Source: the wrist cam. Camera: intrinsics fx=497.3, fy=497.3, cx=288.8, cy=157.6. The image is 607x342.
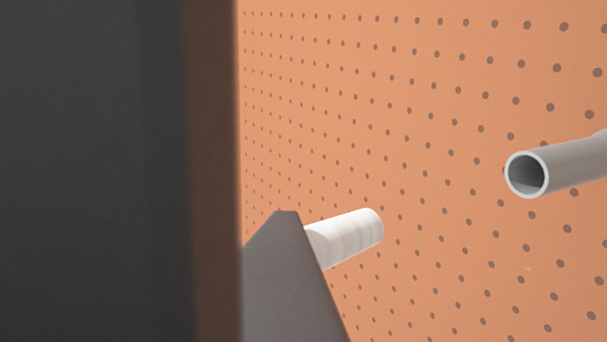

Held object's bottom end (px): (369, 226)
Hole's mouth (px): (525, 174)
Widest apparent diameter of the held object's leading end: 38 px
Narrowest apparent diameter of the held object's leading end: 25 px
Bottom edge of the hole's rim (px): (532, 194)
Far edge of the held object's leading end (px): (357, 229)
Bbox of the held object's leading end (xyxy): [356, 208, 383, 244]
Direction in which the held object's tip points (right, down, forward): [0.79, -0.20, 0.58]
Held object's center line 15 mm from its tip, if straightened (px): (332, 236)
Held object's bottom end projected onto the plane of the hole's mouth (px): (490, 194)
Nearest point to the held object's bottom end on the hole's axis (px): (400, 205)
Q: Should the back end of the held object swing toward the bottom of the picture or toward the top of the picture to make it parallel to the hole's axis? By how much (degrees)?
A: 5° up
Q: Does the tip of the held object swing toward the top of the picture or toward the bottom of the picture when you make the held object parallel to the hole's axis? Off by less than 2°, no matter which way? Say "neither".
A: Down
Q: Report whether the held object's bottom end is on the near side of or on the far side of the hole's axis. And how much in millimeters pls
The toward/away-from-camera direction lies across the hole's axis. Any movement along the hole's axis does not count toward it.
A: 17.3 mm to the far side
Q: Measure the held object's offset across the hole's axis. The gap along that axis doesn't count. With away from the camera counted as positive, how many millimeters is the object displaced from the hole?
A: 17.3 mm
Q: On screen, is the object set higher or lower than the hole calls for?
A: lower
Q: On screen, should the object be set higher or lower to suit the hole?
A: higher
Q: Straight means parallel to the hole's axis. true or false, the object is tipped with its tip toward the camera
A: false
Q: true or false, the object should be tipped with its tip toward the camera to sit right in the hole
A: true
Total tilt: 7°
